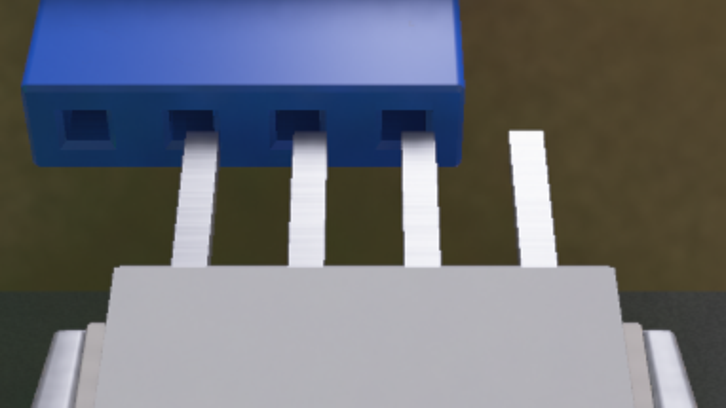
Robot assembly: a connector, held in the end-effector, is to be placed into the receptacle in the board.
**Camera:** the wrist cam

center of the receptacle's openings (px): (244, 130)
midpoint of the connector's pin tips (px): (364, 142)
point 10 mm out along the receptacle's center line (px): (236, 233)
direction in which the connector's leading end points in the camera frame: [0.00, -0.62, 0.78]
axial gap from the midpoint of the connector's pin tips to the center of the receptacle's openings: 1.4 mm
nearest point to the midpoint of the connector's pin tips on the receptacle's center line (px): (243, 144)
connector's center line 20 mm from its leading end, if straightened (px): (364, 367)
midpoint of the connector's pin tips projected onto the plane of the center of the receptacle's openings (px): (364, 128)
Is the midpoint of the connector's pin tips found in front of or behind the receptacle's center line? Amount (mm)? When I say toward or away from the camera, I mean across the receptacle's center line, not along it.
in front, 0.6 mm
